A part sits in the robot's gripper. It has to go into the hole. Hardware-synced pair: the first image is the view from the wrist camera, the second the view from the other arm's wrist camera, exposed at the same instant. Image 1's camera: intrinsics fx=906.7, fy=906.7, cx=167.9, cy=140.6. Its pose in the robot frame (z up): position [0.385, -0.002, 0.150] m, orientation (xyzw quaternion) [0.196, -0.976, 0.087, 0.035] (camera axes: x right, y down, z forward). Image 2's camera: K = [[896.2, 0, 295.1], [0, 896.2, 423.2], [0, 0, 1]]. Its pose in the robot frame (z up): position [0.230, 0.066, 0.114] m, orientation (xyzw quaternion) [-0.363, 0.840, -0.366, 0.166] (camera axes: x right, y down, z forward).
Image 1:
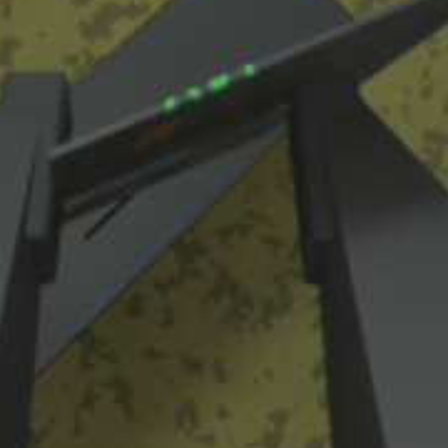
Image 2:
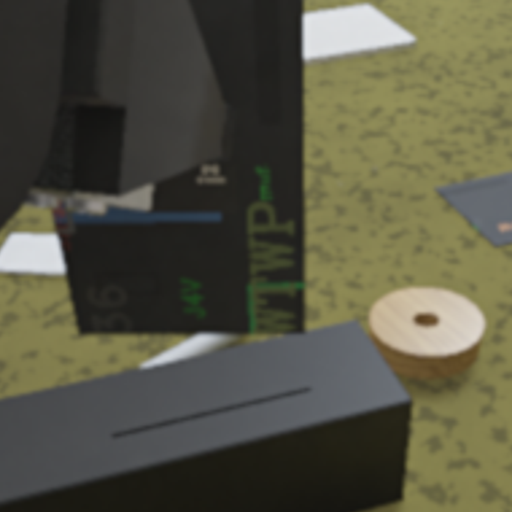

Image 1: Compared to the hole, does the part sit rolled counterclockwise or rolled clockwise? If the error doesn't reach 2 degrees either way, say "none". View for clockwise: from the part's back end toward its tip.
Clockwise
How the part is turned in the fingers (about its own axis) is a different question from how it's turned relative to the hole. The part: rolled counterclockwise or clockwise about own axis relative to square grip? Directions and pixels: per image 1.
Counterclockwise
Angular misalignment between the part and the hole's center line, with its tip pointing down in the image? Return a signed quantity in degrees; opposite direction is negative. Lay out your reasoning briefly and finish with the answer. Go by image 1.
Tip at (196, 163)
50 mm back along its center line: (248, 112)
If it were straight, that would be at (248, 112)
The difference has a component of 0.0 px down in the image
At about 7.6 px/mm, that's 0.0 / 7.6 = 0.0 mm
Its back end leans asin(0.0 / 50) = 0° that way
Answer: 0
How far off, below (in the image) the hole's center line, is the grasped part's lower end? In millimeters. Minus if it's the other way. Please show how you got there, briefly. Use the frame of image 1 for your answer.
Tip at (196, 163), hole at (176, 151)
Gap along the axis ≈ 30.1 mm
Pushed straight in, it lands at (177, 181)
Its miss has a component of 30.3 px down in the image
Scale that way ≈ 4.58 px/mm
Offset = 30.3 / 4.58 = 6.6 mm
Answer: 6.6
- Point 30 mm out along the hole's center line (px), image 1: (195, 128)
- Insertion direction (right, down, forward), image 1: [-0.10, 0.16, 0.98]
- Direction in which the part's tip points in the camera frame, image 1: [-0.10, 0.16, 0.98]
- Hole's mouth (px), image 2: (214, 411)
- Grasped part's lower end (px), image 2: (192, 334)
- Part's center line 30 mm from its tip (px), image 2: (179, 222)
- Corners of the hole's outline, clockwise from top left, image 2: (115, 433), (306, 388), (308, 391), (116, 437)
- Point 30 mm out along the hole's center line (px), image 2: (205, 319)
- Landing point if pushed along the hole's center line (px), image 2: (202, 427)
